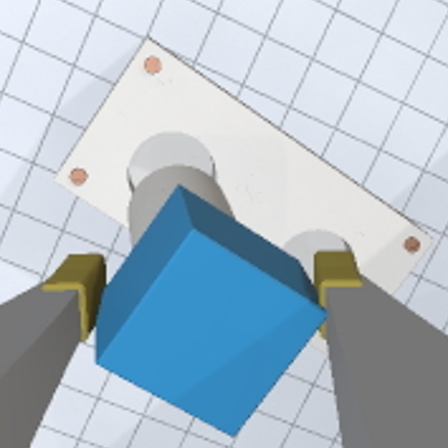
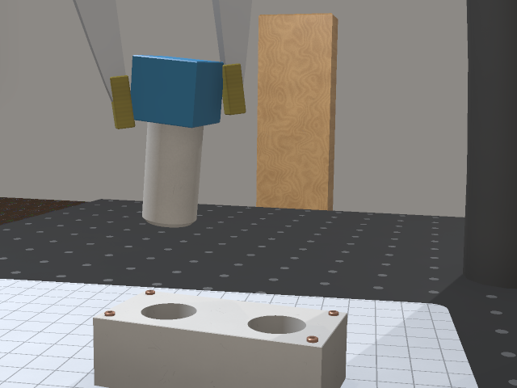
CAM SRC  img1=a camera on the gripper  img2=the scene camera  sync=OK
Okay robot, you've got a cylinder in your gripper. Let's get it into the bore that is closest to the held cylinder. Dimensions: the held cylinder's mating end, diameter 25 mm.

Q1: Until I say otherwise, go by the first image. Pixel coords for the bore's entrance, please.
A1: [172, 175]

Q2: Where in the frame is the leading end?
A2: [177, 210]

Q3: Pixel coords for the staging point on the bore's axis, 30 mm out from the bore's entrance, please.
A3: [175, 194]

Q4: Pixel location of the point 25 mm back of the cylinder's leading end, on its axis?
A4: [187, 244]

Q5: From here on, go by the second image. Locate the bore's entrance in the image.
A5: [168, 311]

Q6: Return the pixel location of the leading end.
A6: [169, 221]

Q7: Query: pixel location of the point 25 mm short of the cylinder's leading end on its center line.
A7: [172, 168]

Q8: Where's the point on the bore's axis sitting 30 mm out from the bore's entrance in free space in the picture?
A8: [168, 248]

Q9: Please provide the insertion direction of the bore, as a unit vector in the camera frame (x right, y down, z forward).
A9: [-0.01, 0.99, 0.13]

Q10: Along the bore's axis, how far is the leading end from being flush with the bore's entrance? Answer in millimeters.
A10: 43.3 mm

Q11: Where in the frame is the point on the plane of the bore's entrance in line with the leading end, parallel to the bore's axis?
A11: [169, 312]

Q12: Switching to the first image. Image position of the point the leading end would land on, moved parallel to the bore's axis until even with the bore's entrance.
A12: [172, 180]

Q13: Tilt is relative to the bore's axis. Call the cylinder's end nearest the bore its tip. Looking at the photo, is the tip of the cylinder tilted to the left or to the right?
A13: To the left.

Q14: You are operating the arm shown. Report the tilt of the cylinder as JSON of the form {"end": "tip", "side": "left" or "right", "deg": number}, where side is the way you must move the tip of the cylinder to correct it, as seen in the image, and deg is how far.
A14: {"end": "tip", "side": "right", "deg": 3}

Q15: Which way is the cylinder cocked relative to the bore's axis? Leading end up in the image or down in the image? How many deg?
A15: 6° up

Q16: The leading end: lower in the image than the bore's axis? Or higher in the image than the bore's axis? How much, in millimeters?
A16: 1.6 mm lower

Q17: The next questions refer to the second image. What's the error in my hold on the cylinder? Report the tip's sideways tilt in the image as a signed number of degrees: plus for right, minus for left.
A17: -4°

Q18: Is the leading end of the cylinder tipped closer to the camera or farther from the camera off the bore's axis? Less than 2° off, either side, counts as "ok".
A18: farther
